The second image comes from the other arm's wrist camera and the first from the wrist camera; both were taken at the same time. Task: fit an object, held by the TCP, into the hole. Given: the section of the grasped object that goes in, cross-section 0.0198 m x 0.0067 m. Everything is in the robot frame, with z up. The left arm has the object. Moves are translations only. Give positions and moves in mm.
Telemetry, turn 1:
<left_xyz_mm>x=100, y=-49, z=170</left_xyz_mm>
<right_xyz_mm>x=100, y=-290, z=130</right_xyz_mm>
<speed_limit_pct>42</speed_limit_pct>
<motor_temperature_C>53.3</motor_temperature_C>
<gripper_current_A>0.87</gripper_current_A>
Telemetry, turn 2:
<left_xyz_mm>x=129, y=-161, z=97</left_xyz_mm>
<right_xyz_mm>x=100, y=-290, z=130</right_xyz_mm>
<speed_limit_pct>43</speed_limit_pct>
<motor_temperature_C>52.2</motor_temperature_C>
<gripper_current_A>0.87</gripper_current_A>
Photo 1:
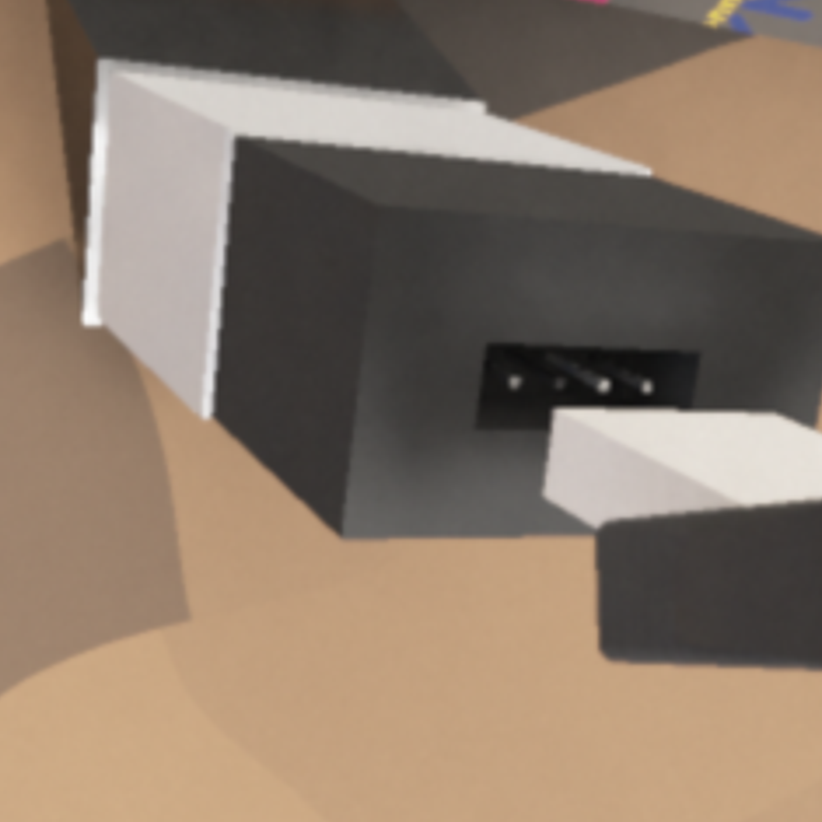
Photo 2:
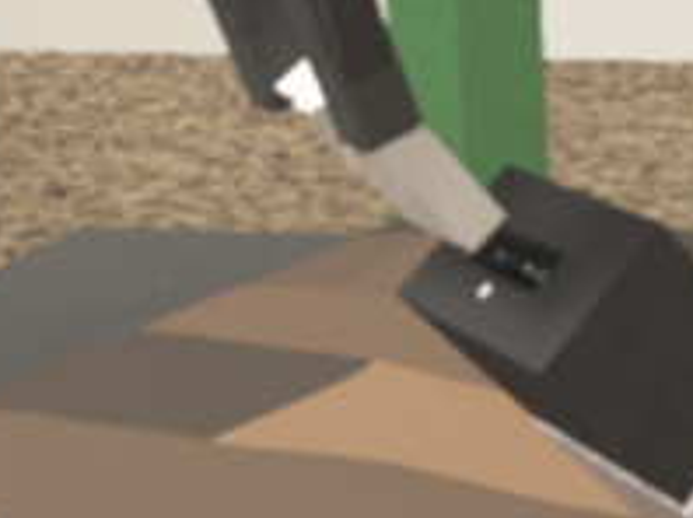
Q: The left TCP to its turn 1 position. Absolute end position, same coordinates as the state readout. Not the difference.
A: x=100, y=-49, z=170
